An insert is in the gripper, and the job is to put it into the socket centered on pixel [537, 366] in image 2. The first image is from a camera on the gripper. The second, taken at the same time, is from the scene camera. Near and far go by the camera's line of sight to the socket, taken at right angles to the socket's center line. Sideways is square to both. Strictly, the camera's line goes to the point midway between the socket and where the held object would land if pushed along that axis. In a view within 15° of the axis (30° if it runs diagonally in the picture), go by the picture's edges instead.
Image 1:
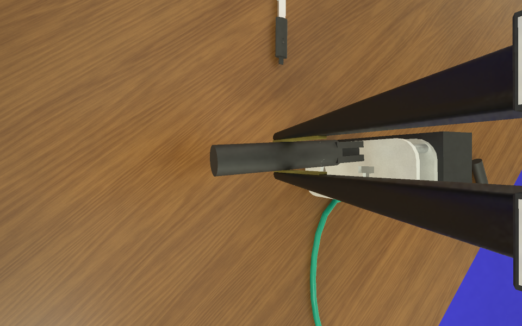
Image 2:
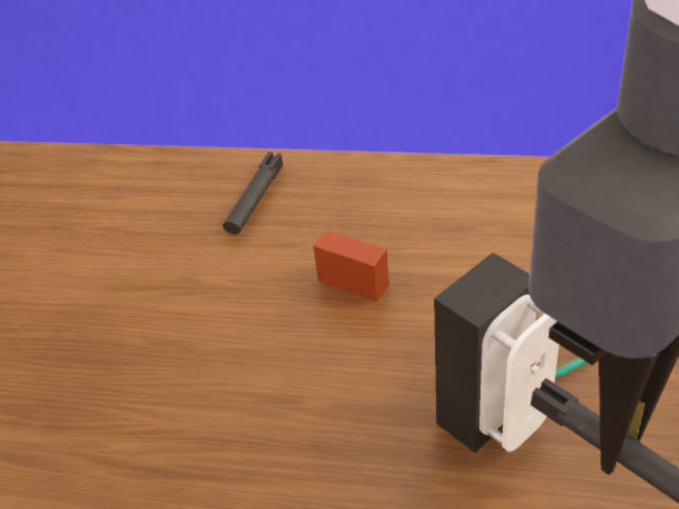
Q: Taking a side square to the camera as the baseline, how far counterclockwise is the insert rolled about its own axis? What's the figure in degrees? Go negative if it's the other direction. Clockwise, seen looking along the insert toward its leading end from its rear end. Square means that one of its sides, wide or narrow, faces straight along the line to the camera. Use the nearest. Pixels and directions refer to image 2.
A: -34

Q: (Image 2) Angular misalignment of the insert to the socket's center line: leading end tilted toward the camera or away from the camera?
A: Toward

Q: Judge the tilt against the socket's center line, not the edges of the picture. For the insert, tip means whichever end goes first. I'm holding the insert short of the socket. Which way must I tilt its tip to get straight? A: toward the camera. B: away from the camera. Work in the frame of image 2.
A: B

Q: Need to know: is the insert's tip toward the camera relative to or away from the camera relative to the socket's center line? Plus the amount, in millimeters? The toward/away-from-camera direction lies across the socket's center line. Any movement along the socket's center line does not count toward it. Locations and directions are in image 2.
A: Toward, 11.2 mm
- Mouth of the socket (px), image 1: (365, 176)
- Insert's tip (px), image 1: (356, 151)
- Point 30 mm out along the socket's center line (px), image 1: (326, 178)
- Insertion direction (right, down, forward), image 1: [0.87, -0.02, 0.49]
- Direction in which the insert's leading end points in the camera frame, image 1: [0.90, -0.07, 0.44]
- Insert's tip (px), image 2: (537, 391)
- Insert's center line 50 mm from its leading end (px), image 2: (631, 454)
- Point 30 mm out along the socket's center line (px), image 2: (589, 400)
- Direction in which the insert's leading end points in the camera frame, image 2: [-0.71, -0.48, 0.51]
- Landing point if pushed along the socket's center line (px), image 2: (518, 378)
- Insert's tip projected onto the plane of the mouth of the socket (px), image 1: (370, 151)

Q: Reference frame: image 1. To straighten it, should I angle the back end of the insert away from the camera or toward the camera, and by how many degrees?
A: Toward the camera, 3 degrees

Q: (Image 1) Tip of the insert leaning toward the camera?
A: Yes
